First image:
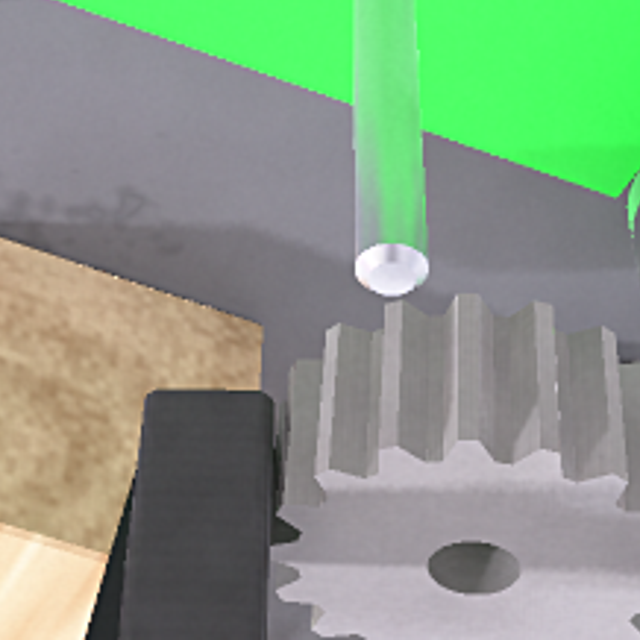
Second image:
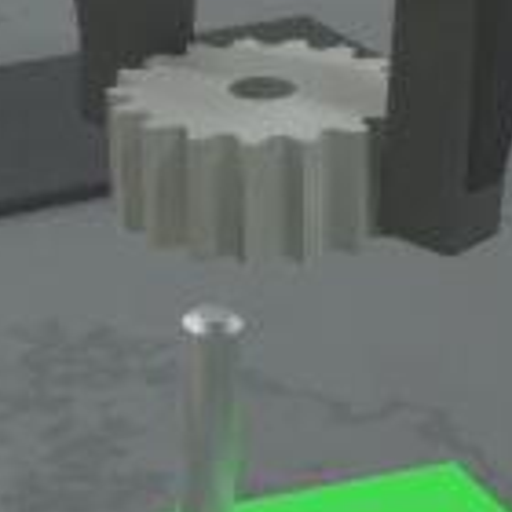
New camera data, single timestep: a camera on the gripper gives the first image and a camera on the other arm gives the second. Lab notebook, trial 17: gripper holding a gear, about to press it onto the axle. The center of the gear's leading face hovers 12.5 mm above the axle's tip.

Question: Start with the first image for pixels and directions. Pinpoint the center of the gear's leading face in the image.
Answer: [473, 421]

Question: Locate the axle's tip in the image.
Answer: [391, 279]

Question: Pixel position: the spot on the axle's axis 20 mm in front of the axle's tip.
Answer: [398, 516]

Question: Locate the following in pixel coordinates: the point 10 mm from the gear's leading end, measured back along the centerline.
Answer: [473, 554]

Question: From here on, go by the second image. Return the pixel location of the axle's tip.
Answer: [213, 313]

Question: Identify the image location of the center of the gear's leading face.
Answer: [263, 206]

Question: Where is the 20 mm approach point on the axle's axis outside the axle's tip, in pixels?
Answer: [222, 109]

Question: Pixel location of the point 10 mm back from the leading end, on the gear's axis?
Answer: [262, 99]

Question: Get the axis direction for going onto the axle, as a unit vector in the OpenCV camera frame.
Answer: [-0.06, 0.84, 0.54]

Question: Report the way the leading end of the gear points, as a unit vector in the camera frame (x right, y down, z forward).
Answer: [0.00, 0.85, 0.53]

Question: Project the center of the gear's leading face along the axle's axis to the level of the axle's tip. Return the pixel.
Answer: [256, 332]

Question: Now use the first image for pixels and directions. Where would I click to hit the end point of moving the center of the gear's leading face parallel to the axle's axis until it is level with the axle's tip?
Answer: [463, 281]

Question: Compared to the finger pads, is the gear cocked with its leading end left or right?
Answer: right

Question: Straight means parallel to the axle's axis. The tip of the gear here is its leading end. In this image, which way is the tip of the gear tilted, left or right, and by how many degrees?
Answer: Right, 3 degrees

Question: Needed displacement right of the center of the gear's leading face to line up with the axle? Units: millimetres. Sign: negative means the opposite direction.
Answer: -5

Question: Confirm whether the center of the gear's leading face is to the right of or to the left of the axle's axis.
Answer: right

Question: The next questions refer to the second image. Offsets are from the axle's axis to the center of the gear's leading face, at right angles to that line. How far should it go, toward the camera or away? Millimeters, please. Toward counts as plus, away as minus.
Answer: -4 mm

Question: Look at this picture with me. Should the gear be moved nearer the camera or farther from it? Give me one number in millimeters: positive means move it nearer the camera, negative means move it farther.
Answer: -4 mm
